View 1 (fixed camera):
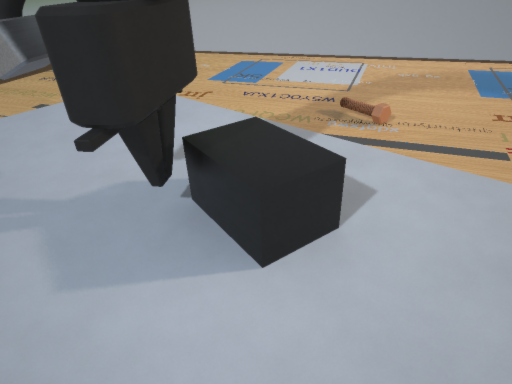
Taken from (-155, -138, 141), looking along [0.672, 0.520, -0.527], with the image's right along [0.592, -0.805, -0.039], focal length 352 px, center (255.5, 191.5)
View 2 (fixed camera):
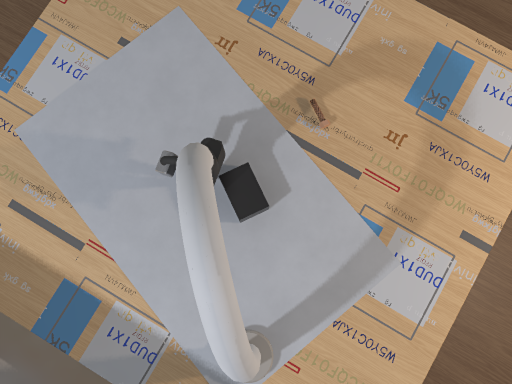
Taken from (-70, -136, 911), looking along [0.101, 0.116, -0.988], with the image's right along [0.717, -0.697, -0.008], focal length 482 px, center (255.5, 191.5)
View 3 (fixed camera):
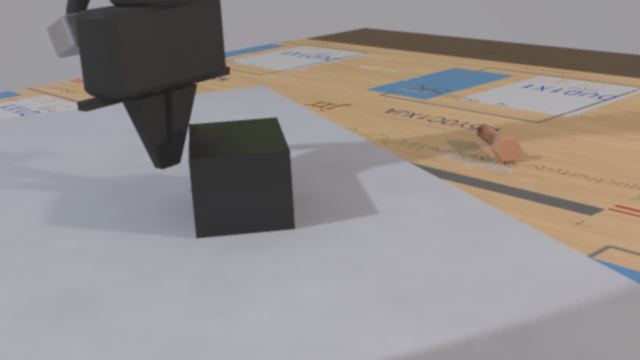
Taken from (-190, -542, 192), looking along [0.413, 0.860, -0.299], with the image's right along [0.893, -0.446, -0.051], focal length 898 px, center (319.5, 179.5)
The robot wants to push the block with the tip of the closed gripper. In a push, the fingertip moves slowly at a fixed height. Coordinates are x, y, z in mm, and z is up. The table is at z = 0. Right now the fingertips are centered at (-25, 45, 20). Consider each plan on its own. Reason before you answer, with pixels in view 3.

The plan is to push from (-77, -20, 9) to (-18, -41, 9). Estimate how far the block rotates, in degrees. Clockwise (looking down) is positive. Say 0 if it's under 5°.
Center of mass: (239, 173)
Path: (120, 222) to (222, 213)
Looking along the push, its line passes 29 mm right of the center of mass.
Pushing on the right turns it counterclockwise.
Answer: -31

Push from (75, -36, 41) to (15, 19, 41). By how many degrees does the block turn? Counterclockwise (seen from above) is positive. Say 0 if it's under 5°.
Center of mass: (239, 173)
Path: (348, 138) to (233, 135)
Looking along the push, its line passes 35 mm right of the center of mass.
Pushing on the right turns it counterclockwise.
Answer: 40

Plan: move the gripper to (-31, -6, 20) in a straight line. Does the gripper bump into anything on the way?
Path of the gripper's tip: (167, 166) to (182, 186)
Height above the table: 20 mm to 20 mm
After 12 mm, a finger hits the block at (189, 124).
Answer: Yes.

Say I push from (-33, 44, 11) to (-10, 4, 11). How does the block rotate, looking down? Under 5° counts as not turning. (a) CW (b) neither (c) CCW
Center of mass: (239, 173)
Path: (158, 180) to (210, 188)
The line of the push goes through the center of mass.
The fingertip meets that side 40° from head-on, so it slides along it, and the force ends up left of the center of mass.
That turns it clockwise.
Answer: a

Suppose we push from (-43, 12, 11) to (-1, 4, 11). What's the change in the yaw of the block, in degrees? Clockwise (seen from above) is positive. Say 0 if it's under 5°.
Center of mass: (239, 173)
Path: (157, 195) to (222, 187)
Looking along the push, its line passes 21 mm left of the center of mass.
Pushing on the left turns it clockwise.
Answer: 35

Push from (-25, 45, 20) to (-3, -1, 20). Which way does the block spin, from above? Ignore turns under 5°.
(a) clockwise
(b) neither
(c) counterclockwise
Center of mass: (239, 173)
Path: (167, 166) to (221, 176)
Looking along the push, its line passes 1 mm left of the center of mass.
The fingertip meets that side 45° from head-on, so it slides along it, and the force ends up left of the center of mass.
That turns it clockwise.
Answer: a
